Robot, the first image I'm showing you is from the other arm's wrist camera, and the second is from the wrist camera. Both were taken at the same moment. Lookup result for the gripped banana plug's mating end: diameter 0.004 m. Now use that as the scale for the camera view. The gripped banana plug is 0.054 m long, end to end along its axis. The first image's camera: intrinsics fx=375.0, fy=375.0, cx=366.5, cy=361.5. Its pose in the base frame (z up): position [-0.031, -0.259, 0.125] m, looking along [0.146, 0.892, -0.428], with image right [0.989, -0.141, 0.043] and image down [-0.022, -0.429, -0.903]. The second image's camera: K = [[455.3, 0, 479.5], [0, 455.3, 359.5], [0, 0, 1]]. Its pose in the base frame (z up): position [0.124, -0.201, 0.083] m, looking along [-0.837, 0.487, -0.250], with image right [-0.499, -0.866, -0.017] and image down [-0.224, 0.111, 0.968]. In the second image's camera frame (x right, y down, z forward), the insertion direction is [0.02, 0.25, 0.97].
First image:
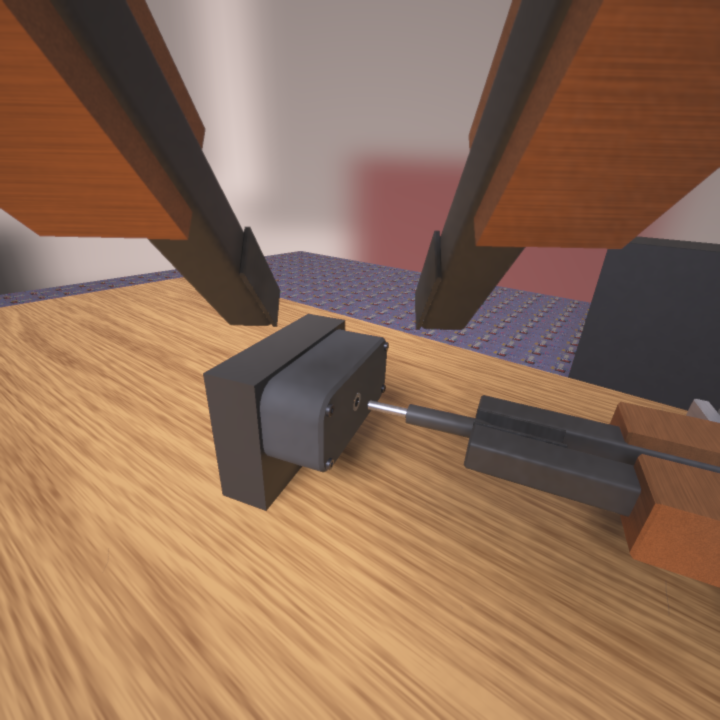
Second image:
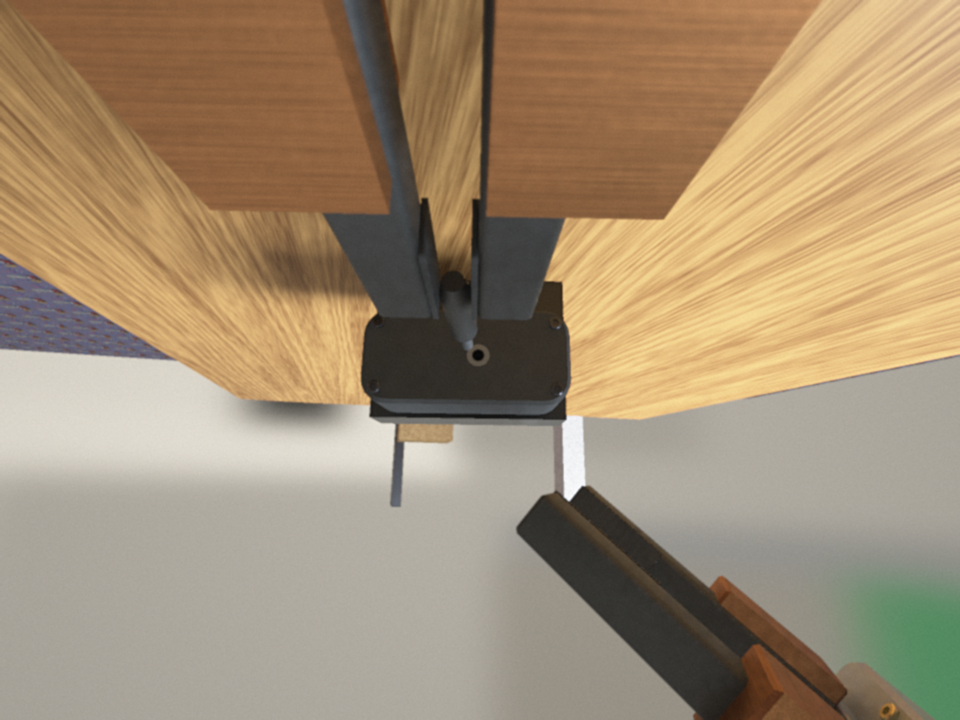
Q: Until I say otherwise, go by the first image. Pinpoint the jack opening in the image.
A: [356, 401]
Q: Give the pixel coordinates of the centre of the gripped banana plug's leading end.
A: [368, 404]
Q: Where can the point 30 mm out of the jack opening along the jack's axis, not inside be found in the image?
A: [425, 418]
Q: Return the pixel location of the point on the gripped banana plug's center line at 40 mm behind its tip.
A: [460, 425]
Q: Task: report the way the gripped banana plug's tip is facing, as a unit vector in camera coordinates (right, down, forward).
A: [-0.94, -0.18, 0.29]
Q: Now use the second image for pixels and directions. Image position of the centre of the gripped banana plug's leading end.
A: [467, 345]
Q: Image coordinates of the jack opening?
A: [478, 355]
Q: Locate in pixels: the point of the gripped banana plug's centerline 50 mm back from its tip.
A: [454, 288]
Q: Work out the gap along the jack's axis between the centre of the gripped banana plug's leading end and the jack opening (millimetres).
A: 4.0 mm
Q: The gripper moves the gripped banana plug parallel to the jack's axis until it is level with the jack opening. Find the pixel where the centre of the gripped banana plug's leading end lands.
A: [467, 348]
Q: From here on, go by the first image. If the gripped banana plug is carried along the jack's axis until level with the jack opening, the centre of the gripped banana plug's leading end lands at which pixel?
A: [359, 402]
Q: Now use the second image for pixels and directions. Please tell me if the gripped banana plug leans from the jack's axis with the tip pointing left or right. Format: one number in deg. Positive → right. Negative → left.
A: 1.1
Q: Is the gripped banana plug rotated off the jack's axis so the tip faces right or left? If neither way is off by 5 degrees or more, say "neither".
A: neither
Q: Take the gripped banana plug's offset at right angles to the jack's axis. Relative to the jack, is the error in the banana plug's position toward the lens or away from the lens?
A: Away from the lens
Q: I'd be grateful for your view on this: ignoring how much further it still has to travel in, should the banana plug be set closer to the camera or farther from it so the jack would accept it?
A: closer
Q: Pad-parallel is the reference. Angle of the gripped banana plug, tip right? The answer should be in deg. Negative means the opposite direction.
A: 2.8
